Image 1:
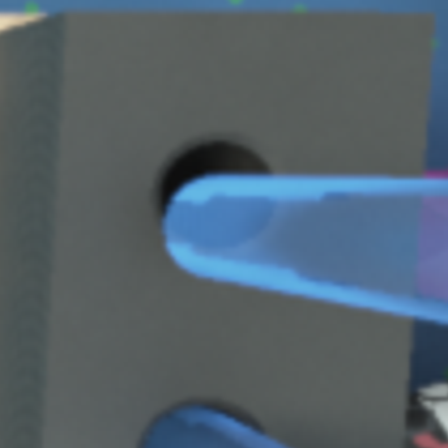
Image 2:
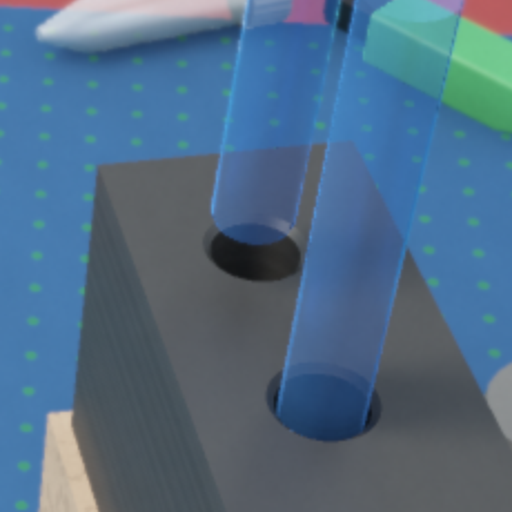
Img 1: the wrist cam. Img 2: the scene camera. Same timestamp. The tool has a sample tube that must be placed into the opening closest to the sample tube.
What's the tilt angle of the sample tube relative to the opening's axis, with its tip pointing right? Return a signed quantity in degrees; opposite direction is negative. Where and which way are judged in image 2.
-0.8
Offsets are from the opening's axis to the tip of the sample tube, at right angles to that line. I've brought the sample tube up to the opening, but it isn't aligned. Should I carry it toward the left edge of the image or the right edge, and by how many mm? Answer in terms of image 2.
The right edge, 1 mm
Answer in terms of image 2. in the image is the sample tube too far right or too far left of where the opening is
too far left
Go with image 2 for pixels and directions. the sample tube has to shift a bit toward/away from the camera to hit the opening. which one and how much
away, 3 mm
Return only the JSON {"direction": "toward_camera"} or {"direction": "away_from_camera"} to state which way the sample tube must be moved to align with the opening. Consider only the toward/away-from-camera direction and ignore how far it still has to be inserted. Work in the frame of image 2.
{"direction": "away_from_camera"}
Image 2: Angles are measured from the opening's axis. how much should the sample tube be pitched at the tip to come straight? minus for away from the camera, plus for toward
-1.8°
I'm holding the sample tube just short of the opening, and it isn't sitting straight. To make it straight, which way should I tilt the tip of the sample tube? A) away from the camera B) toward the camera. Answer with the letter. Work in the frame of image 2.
A
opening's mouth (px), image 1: x=220, y=195
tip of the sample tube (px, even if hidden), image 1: x=215, y=226
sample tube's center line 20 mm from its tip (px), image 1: x=300, y=235
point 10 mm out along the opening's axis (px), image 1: x=255, y=200
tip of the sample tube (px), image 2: x=252, y=220
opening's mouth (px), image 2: x=256, y=246
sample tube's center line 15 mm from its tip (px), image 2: x=272, y=111
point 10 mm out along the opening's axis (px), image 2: x=267, y=179
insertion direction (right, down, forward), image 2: [0.01, 0.72, 0.70]
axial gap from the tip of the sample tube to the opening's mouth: 6 mm
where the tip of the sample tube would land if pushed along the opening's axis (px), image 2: x=244, y=263
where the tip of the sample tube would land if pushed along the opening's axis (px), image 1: x=194, y=223
